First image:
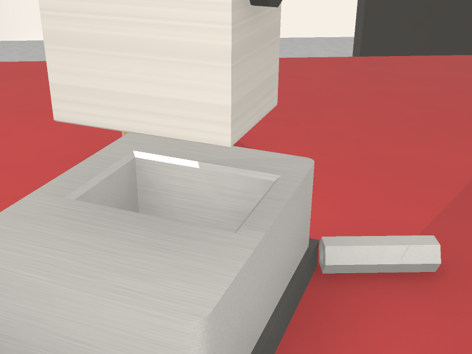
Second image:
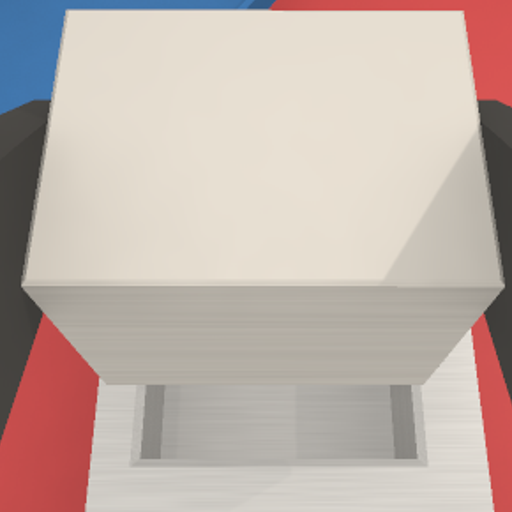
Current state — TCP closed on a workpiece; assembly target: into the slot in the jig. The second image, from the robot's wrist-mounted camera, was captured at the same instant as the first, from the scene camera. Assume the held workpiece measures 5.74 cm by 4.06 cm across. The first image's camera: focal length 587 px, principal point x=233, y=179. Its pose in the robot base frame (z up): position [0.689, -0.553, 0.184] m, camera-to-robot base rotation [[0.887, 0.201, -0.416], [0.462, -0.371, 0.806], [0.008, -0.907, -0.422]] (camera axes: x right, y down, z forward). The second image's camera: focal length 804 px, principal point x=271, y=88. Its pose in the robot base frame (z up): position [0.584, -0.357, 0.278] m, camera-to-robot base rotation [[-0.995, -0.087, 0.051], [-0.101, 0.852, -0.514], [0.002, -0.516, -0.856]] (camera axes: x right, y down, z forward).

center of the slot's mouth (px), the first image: x=177, y=186
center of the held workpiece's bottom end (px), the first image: x=170, y=113
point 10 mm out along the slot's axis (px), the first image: x=176, y=159
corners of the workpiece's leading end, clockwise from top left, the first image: x=56, y=121, x=125, y=87, x=275, y=106, x=229, y=148
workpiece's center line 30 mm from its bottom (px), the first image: x=166, y=15
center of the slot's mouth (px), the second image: x=278, y=355
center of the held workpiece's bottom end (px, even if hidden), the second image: x=265, y=276
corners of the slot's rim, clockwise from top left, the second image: x=154, y=264, x=402, y=265, x=418, y=457, x=139, y=457
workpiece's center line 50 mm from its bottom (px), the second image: x=264, y=165
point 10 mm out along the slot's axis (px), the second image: x=278, y=344
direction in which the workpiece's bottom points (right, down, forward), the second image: [0.00, 0.51, 0.86]
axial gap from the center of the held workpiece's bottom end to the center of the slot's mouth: 2.9 cm
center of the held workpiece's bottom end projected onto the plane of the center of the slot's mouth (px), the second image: x=266, y=317
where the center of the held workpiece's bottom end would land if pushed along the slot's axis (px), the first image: x=173, y=197
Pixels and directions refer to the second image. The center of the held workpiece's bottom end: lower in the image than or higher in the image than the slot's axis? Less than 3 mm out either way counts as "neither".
higher
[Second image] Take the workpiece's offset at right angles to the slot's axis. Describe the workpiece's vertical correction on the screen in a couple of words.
Move it down
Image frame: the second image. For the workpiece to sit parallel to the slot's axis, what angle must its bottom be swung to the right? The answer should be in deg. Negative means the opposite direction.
0
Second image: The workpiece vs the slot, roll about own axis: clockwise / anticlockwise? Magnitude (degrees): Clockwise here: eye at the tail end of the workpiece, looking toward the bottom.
0 deg
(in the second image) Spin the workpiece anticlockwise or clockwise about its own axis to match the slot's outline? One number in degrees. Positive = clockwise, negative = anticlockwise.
0
